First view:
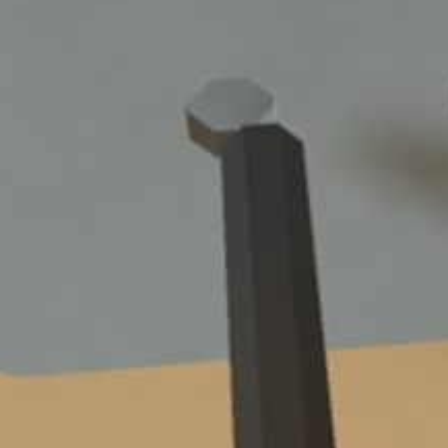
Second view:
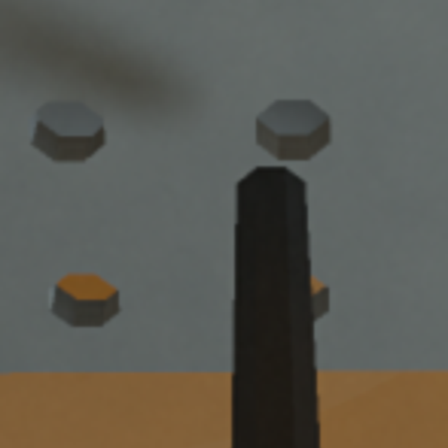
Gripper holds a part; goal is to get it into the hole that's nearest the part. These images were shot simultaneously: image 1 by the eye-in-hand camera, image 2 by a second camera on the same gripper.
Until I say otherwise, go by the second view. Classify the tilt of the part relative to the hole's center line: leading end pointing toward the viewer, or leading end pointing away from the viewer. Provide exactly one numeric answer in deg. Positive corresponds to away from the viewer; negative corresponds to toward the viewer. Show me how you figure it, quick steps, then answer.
Leading end at (271, 190)
30 mm back along its center line: (274, 393)
If it were straight, that would be at (268, 390)
The difference has a component of 3.3 px away from the viewer
At about 6.96 px/mm, that's 3.3 / 6.96 = 0.5 mm
Its back end leans asin(0.5 / 30) = 1° that way, so its leading end points toward the viewer
=> -1

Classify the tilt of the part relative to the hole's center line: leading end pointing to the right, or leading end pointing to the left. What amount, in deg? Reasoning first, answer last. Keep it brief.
Leading end at (271, 190)
30 mm back along its center line: (274, 393)
If it were straight, that would be at (268, 390)
The difference has a component of 6.2 px to the right
At about 9.68 px/mm, that's 6.2 / 9.68 = 0.6 mm
Its back end leans asin(0.6 / 30) = 1° that way, so its leading end points to the left
=> Left, 1 degree

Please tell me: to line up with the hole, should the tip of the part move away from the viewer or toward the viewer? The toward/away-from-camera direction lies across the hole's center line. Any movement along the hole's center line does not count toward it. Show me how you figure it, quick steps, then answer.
The second view: leading end at (271, 190), hole at (293, 129)
The first view: leading end at (262, 156), hole at (232, 119)
Let g be the gap along the axis, d the offset away from the second view's camera, and s the offset to the right in the second view
s ≈ -2.9 mm
In the second view it looks 7.5 mm out along the axis: 0.62 g + 0.78 d + 0.01 s = 7.5
In the first view it looks 4.0 mm out along the axis: 0.57 g - 0.82 d - 0.01 s = 4.0
Solving: g = 9.7 mm, d = 1.9 mm
=> Toward

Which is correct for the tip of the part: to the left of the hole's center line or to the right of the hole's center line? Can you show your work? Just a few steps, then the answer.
Leading end at (271, 190), hole at (293, 129)
Gap along the axis ≈ 9.8 mm
Pushed straight in, it lands at (271, 140)
Its miss has a component of 21.5 px to the left
Scale that way ≈ 7.5 px/mm
Offset = 21.5 / 7.5 = 2.9 mm
=> Left
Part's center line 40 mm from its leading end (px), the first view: (283, 429)
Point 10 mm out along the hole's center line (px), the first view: (236, 174)
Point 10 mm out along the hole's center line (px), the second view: (293, 180)
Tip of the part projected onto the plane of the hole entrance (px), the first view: (256, 102)
